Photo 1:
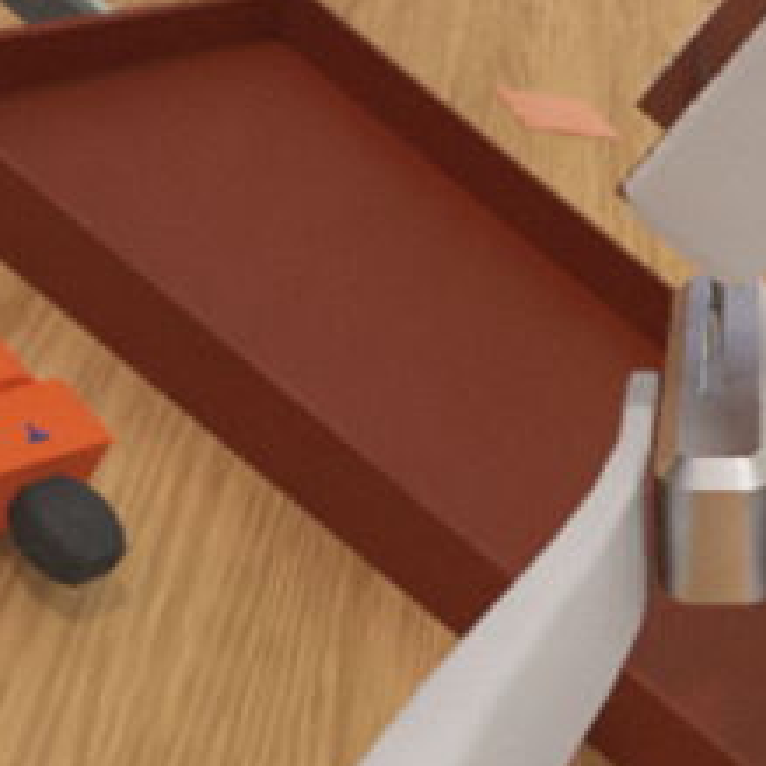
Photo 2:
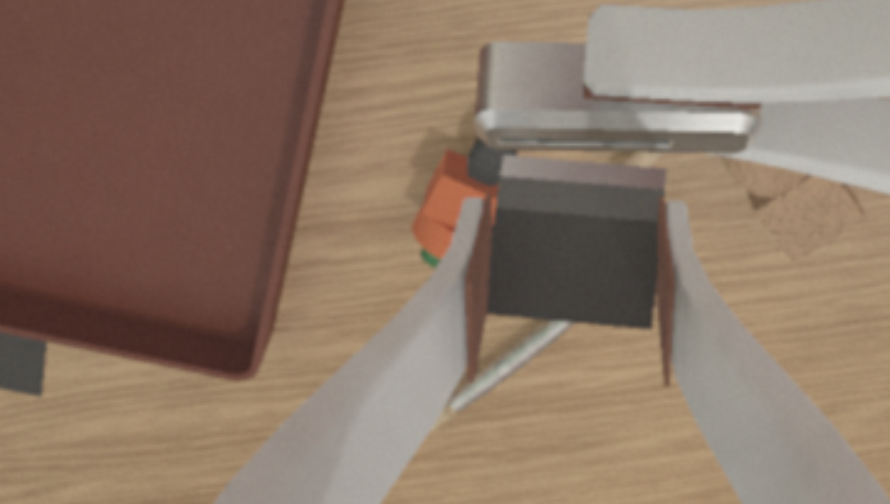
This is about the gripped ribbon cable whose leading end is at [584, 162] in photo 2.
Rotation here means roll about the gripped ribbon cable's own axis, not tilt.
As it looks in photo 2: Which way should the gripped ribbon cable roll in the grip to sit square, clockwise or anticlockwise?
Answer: Clockwise
